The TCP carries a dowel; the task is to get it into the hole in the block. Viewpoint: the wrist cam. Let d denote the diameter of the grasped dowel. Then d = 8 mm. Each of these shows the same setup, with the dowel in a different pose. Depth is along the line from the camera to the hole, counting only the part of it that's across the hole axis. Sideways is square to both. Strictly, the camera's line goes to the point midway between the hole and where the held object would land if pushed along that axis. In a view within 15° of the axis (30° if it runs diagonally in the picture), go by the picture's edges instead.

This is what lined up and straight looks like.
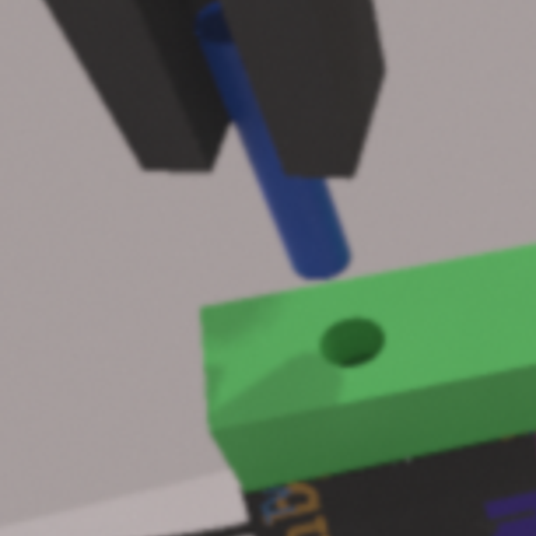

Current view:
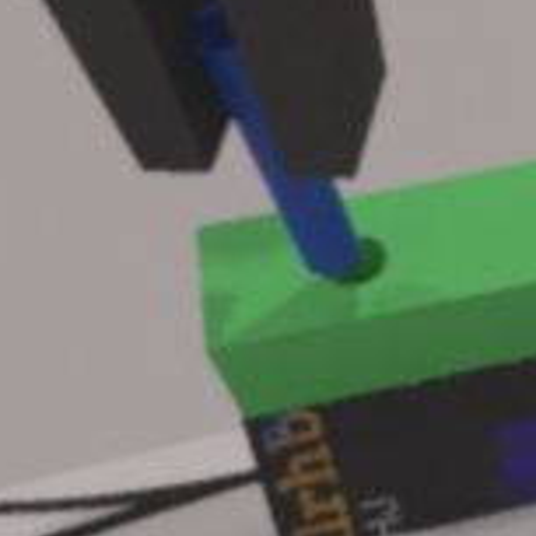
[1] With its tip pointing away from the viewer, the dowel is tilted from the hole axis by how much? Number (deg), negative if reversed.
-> 0.8

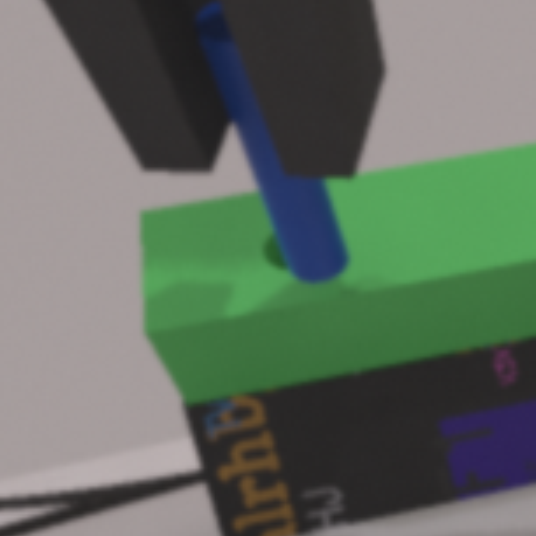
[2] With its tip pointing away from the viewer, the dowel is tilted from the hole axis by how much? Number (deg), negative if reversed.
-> -0.5

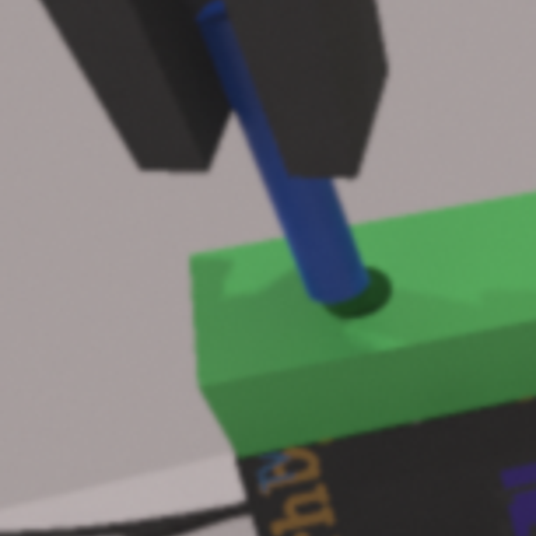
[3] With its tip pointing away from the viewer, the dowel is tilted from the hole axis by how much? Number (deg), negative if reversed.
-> -15.8

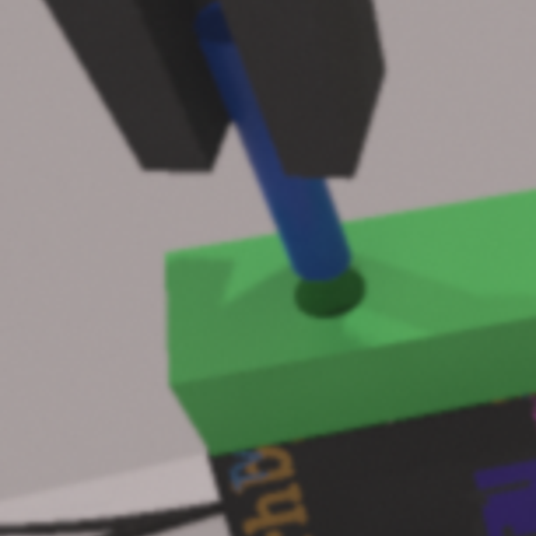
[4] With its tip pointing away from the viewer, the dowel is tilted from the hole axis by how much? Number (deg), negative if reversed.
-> 0.0

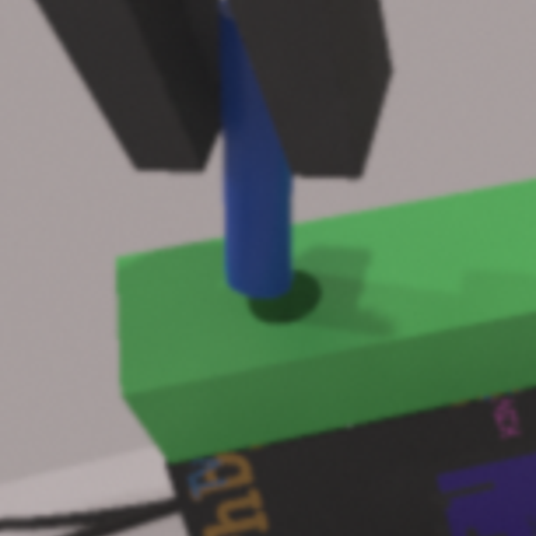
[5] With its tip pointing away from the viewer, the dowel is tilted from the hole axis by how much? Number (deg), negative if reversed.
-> -6.5

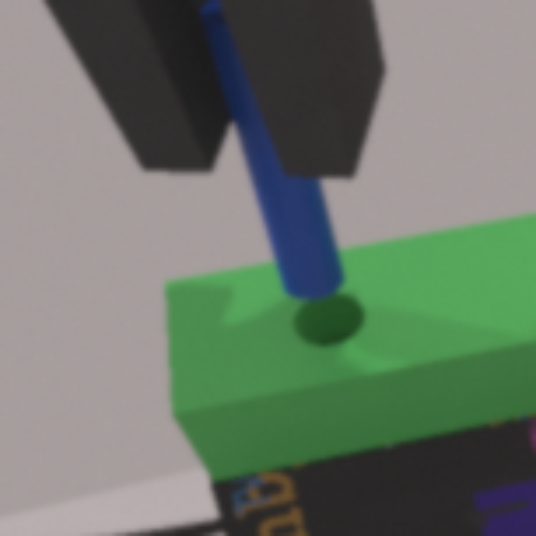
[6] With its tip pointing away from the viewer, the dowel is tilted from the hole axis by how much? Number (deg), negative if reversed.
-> -10.2
